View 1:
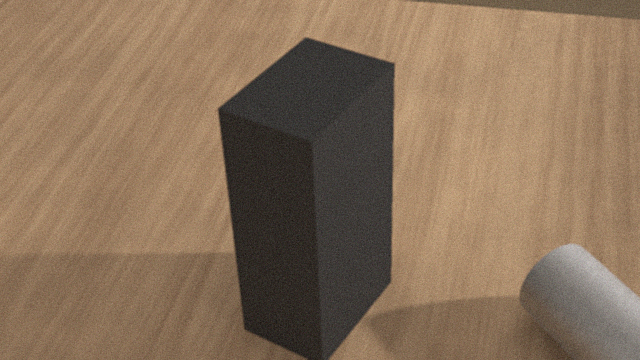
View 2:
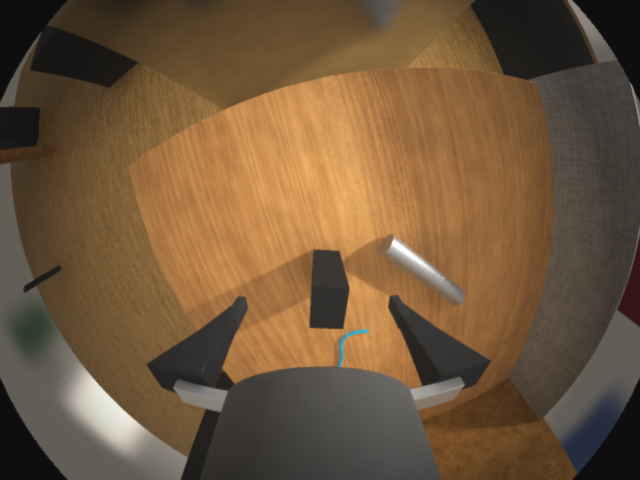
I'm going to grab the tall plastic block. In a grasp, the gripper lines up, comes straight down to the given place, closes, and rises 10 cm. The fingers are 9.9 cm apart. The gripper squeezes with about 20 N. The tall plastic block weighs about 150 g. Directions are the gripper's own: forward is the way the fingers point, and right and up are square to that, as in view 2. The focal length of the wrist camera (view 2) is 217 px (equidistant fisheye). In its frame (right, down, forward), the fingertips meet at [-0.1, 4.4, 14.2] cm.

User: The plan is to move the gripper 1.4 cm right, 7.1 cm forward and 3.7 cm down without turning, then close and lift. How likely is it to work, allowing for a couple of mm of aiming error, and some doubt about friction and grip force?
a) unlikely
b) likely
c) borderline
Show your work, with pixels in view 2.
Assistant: Open fingertips: [284, 295] and [377, 293]
Their height above the table: 7.4 cm
Way in: clear.
The fingers overlap it by 2.4 cm from their tips.
Width at the pads: 3.5 cm
Once gripped, the pads press on it head-on.
Weight: about 150 g
Center of mass: [326, 284], 0.2 cm horizontally from the middle of where it's gripped
The pads can hold that.
Answer: b
